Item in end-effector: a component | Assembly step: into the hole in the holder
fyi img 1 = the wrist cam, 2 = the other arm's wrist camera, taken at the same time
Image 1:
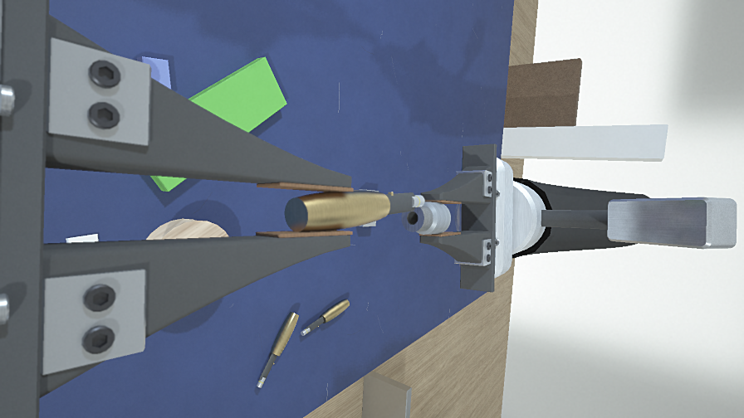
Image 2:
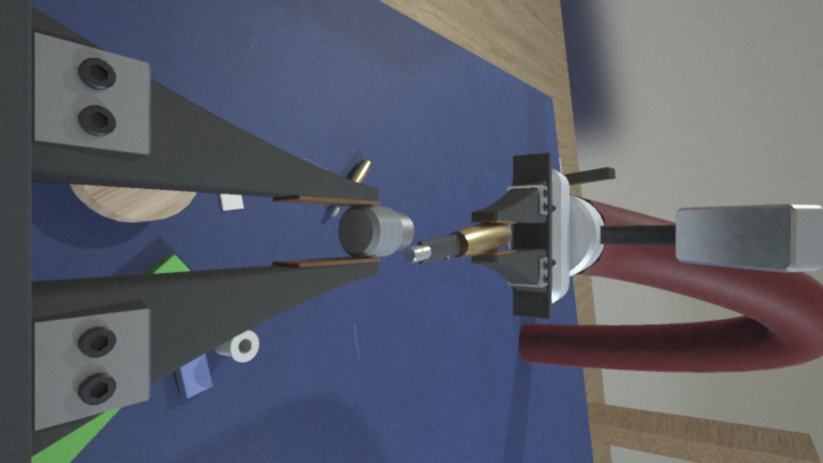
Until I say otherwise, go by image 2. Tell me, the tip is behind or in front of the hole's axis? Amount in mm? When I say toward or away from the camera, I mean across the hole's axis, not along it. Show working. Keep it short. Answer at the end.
Image 2: tip at (408, 255), hole at (397, 231)
Image 1: tip at (419, 200), hole at (412, 218)
Let g be the gap along the axis, d the offset away from image 2's camera, and s the offset downward in image 2
s ≈ 8.6 mm
In image 2 it looks 4.0 mm out along the axis: 0.54 g - 0.84 d + 0.04 s = 4.0
In image 1 it looks -3.5 mm out along the axis: 0.58 g + 0.81 d - 0.06 s = -3.5
Solving: g = 0.5 mm, d = -4.0 mm
=> 4.0 mm in front

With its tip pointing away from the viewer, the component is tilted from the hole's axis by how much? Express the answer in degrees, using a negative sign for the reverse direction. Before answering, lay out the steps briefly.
Tip at (408, 255)
50 mm back along its center line: (474, 240)
If it were straight, that would be at (466, 249)
The difference has a component of 9.7 px toward the viewer
At about 2.07 px/mm, that's 9.7 / 2.07 = 4.7 mm
Its rear end leans asin(4.7 / 50) = 5° that way, so its tip points away from the viewer
=> 5

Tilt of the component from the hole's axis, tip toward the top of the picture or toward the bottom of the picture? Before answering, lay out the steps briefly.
Tip at (408, 255)
50 mm back along its center line: (474, 240)
If it were straight, that would be at (466, 249)
The difference has a component of 9.4 px toward the top of the picture
At about 2.23 px/mm, that's 9.4 / 2.23 = 4.2 mm
Its rear end leans asin(4.2 / 50) = 5° that way, so its tip points toward the bottom of the picture
=> Down

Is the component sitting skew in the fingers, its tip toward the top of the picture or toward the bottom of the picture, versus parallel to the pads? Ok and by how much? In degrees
5 deg down

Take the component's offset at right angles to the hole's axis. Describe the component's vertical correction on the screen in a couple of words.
Move it up

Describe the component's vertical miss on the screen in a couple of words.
Too far down

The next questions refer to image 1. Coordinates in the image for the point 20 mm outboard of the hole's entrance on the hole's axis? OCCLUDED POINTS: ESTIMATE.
(386, 218)

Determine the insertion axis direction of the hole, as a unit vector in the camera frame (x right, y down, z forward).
[0.66, 0.02, 0.75]

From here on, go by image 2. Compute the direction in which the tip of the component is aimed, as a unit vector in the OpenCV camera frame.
[-0.58, 0.09, -0.81]

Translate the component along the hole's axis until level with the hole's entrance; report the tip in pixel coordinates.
(408, 255)

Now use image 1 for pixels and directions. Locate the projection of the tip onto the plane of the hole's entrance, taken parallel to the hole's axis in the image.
(420, 200)

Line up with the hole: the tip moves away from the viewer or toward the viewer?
Away

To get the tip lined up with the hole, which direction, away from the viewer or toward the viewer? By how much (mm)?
4.3 mm away
